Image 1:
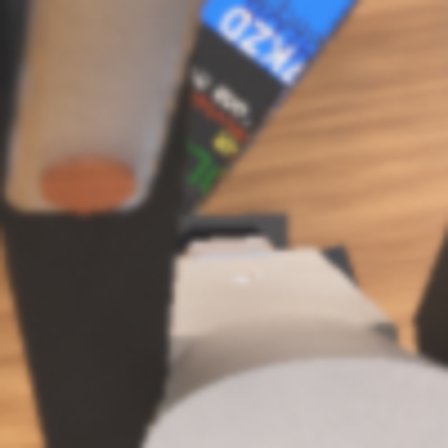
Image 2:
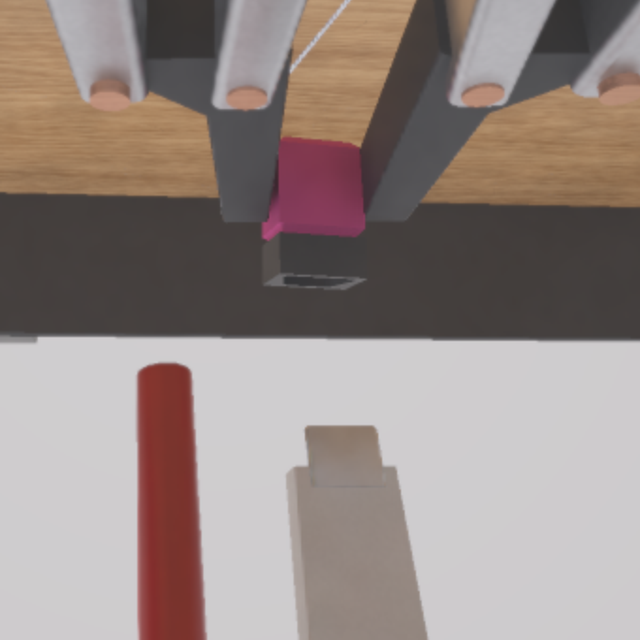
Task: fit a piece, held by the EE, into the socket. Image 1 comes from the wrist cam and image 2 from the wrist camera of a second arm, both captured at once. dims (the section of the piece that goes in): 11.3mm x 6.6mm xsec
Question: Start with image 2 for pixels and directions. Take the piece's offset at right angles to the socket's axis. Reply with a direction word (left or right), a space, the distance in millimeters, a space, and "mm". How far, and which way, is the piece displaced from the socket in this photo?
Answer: right 3 mm

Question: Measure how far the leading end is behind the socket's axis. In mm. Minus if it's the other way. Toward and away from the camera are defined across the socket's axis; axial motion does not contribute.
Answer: -4

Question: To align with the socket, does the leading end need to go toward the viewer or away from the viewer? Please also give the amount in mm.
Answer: 4 mm away

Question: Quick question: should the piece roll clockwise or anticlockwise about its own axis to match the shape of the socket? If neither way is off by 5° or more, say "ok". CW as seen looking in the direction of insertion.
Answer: ok

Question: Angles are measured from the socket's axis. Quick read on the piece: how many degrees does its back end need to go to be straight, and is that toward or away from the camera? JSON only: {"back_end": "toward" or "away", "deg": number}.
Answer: {"back_end": "away", "deg": 15}

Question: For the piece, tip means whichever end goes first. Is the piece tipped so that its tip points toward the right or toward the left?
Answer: Its tip points toward the left.

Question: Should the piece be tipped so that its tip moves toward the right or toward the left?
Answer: Its tip should move toward the right.
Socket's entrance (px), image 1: (221, 260)
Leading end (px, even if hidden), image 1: (229, 273)
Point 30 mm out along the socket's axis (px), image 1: (245, 217)
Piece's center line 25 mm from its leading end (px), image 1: (255, 320)
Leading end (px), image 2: (335, 431)
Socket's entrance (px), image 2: (313, 281)
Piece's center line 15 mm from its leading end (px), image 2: (349, 537)
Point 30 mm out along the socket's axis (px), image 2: (319, 473)
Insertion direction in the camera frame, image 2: [0.01, -0.95, 0.30]
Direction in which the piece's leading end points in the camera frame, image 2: [-0.05, -0.84, 0.55]
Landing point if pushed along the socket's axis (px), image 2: (330, 277)
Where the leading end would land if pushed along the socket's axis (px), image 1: (211, 300)
